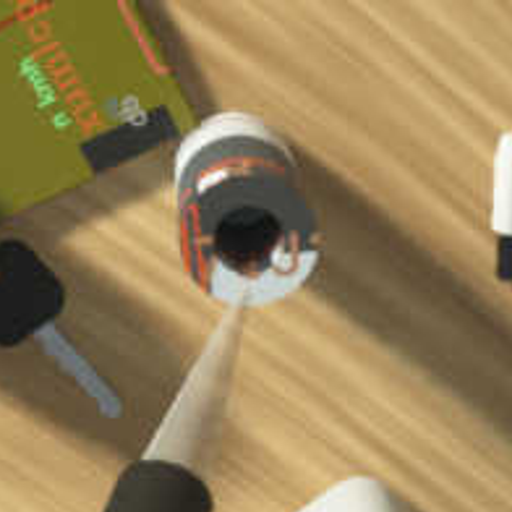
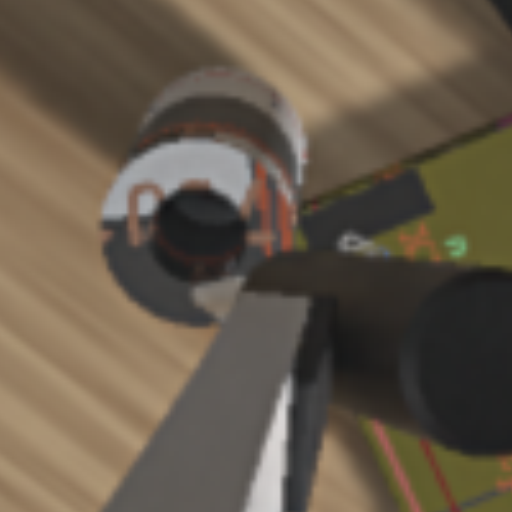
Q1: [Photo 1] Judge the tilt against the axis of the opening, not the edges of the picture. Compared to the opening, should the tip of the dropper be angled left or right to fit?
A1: Left.
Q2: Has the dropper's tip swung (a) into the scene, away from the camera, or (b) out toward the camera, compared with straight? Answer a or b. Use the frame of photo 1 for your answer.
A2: b
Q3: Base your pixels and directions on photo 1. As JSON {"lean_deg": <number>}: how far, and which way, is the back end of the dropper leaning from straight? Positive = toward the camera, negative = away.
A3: {"lean_deg": -11}
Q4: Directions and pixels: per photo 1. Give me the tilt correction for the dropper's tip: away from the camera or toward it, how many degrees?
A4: Away from the camera, 11°
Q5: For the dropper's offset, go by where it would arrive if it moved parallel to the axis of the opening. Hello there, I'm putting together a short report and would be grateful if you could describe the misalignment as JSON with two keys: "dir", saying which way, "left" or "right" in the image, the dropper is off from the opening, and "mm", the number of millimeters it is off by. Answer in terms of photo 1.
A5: {"dir": "left", "mm": 2.4}
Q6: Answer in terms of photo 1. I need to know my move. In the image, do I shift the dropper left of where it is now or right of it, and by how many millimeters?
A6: Right of it, 2.4 mm
